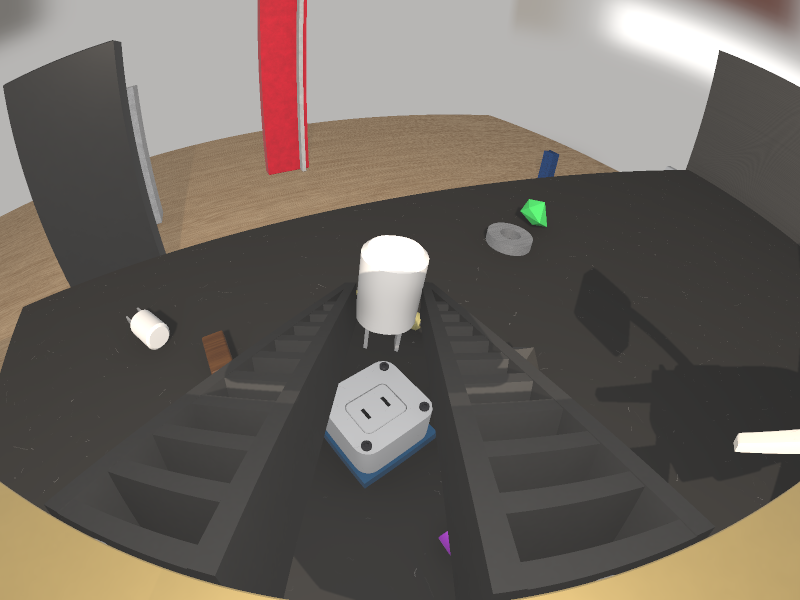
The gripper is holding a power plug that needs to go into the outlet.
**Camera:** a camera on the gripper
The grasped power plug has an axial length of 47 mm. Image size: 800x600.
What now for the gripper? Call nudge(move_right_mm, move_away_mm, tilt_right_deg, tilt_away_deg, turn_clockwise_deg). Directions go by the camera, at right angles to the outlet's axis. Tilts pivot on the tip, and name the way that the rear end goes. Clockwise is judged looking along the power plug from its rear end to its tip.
nudge(-1.3, -1.0, -4, 0, -40)
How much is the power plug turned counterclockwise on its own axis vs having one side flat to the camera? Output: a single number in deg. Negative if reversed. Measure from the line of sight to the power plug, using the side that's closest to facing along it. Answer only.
4
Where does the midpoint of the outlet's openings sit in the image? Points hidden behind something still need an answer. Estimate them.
[375, 407]
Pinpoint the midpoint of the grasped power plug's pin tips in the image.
[380, 344]
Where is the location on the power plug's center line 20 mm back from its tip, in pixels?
[386, 309]
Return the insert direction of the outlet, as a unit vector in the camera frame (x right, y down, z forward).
[-0.07, 0.76, 0.65]
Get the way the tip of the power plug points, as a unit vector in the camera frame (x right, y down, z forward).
[-0.14, 0.75, 0.65]
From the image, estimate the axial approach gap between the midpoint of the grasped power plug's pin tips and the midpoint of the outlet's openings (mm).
48 mm
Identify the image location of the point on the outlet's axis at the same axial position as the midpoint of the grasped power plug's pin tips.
[377, 346]
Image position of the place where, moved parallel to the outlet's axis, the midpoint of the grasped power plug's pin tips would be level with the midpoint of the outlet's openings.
[378, 406]
